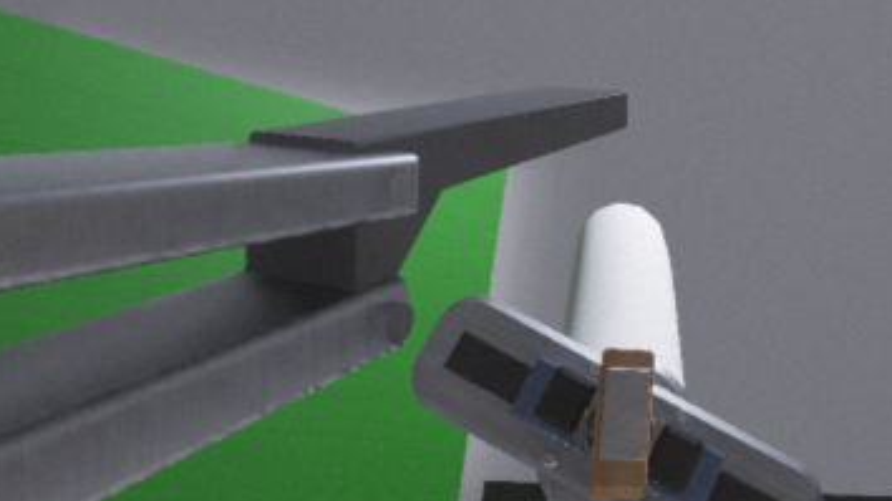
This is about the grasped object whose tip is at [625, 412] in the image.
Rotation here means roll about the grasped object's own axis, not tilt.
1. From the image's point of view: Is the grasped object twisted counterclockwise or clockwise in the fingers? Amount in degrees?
Counterclockwise, 23.7 deg
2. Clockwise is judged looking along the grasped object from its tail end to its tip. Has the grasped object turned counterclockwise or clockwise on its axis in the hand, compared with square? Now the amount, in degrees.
Clockwise, 23.7 deg
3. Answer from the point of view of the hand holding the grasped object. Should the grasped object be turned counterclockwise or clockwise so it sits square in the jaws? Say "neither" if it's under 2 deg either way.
Counterclockwise
